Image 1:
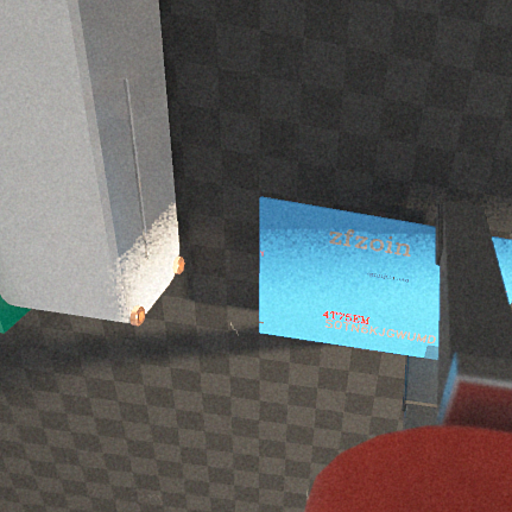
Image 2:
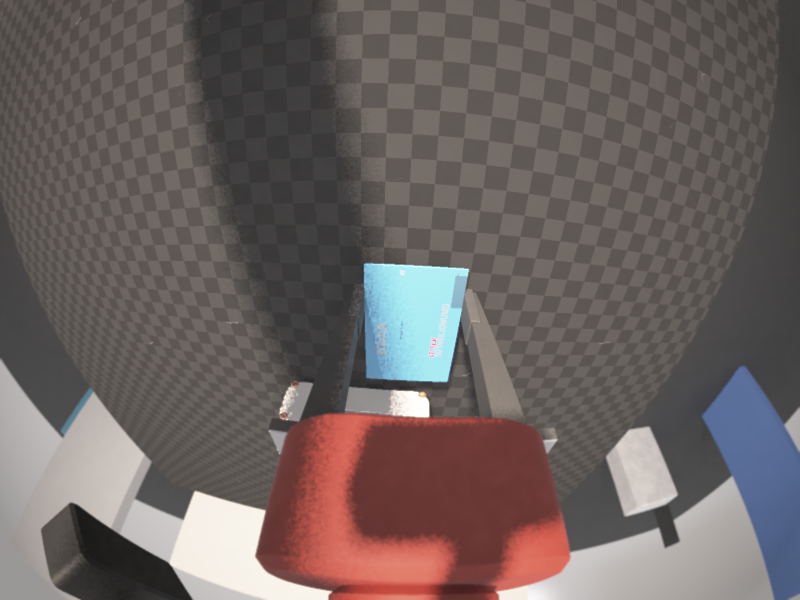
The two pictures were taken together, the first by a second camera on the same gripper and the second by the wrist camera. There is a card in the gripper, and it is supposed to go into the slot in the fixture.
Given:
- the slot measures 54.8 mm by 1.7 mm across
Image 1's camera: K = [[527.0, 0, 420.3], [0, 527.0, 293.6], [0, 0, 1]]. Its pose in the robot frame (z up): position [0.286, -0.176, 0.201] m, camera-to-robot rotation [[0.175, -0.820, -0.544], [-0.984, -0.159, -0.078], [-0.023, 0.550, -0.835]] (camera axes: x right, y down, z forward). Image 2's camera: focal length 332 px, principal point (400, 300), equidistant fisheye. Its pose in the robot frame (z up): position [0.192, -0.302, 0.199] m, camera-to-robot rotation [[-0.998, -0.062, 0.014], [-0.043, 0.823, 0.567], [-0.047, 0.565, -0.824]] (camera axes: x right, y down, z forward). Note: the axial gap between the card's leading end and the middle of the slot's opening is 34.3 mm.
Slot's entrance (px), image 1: (137, 177)
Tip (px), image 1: (259, 270)
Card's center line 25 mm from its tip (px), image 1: (333, 282)
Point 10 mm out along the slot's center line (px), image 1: (172, 183)
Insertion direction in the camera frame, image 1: [-0.98, -0.16, -0.08]
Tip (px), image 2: (407, 379)
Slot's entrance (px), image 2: (365, 412)
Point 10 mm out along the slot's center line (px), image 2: (364, 404)
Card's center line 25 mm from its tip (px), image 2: (409, 353)
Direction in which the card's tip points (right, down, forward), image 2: [-0.04, 0.82, 0.57]
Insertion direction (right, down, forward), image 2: [-0.04, 0.82, 0.57]
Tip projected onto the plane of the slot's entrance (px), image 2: (404, 410)
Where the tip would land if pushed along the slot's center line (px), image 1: (155, 253)

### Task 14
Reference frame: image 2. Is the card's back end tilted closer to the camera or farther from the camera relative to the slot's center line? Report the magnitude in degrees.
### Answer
0°

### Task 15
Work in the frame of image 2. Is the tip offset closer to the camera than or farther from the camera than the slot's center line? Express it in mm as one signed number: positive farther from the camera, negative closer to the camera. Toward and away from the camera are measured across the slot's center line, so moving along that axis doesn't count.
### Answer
3.3

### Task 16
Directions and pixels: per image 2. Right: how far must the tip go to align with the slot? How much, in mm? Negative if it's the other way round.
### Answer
-28.8

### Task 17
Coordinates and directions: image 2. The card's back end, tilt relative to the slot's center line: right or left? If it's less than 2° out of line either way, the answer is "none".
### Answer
none
